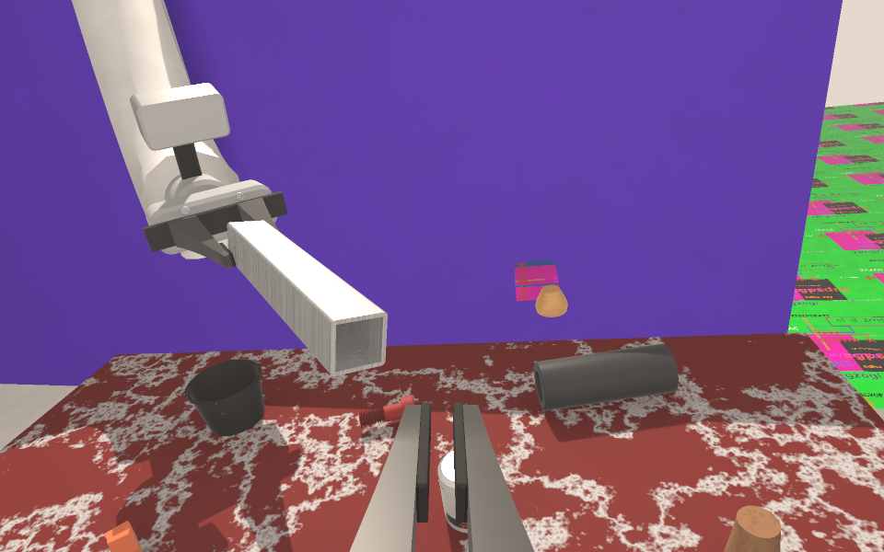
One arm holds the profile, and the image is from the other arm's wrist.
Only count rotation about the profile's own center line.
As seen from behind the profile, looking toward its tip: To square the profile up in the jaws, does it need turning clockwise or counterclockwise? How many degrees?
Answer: clockwise, 13.4°

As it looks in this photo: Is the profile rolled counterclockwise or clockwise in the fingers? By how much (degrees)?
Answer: clockwise, 13.4°

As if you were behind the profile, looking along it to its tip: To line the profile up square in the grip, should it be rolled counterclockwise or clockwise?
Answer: clockwise
